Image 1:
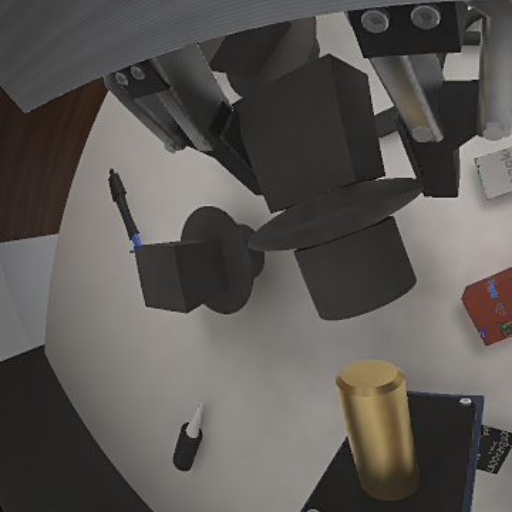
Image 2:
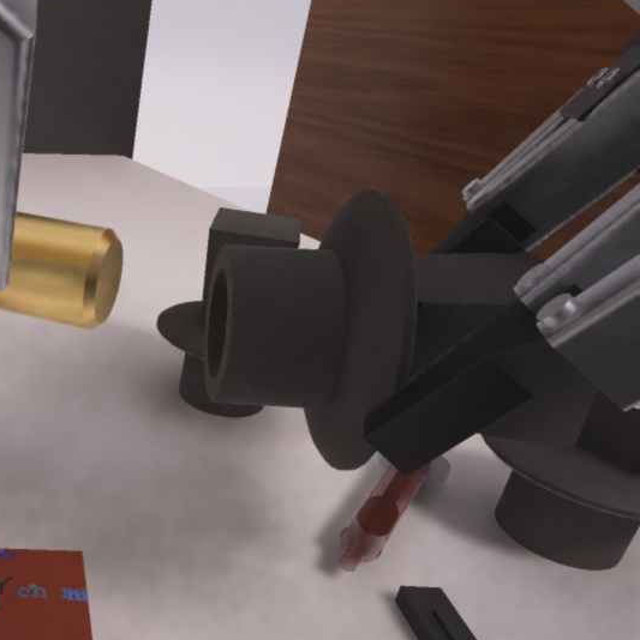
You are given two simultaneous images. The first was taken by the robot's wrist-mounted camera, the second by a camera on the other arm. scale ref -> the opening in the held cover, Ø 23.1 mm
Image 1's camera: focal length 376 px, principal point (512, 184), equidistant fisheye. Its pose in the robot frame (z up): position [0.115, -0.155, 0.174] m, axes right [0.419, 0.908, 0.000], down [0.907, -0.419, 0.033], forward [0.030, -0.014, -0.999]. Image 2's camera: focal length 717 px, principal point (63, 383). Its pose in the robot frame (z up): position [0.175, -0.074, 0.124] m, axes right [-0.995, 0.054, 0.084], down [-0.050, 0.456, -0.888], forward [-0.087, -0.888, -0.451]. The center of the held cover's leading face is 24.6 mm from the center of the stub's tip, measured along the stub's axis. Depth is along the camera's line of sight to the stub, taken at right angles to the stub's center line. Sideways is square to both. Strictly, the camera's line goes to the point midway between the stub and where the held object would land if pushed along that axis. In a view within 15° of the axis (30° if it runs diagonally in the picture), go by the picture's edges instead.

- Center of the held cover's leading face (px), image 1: (367, 297)
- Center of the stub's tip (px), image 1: (369, 372)
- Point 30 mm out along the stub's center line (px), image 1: (358, 284)
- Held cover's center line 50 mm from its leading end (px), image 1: (314, 140)
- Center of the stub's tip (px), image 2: (109, 281)
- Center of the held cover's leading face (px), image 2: (216, 323)
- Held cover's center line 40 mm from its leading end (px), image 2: (412, 335)
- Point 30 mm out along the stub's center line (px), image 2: (247, 310)
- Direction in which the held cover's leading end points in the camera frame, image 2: [-1.00, -0.06, 0.05]
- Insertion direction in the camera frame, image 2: [-0.93, -0.24, 0.29]
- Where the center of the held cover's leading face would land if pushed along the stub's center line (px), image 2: (105, 300)
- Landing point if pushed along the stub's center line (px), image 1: (376, 367)
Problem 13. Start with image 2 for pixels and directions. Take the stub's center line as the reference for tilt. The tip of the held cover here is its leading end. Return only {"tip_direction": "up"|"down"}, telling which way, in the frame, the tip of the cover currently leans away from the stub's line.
{"tip_direction": "down"}
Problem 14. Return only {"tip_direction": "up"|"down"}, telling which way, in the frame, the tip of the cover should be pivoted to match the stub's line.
{"tip_direction": "up"}
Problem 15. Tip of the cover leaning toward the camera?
Yes
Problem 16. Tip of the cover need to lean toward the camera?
No
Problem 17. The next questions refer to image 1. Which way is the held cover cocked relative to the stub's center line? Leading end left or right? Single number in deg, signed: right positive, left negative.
17
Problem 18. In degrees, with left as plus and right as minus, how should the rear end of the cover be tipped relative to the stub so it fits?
-17°
